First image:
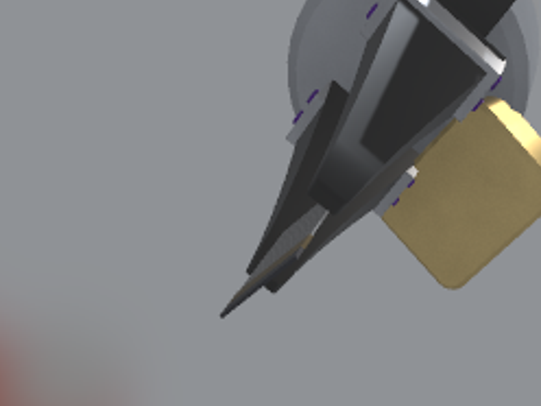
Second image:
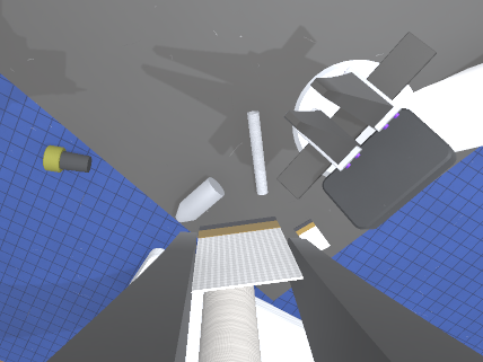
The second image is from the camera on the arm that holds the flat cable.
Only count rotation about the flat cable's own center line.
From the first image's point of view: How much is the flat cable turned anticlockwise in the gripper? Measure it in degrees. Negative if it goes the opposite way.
-11
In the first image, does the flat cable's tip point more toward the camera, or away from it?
Toward
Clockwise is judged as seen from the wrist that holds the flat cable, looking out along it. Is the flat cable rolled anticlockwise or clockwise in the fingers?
Anticlockwise
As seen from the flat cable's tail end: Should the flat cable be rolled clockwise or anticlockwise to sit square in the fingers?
Clockwise
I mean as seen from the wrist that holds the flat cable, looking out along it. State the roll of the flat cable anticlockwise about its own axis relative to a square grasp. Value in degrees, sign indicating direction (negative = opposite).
11
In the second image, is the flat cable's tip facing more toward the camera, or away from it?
Away
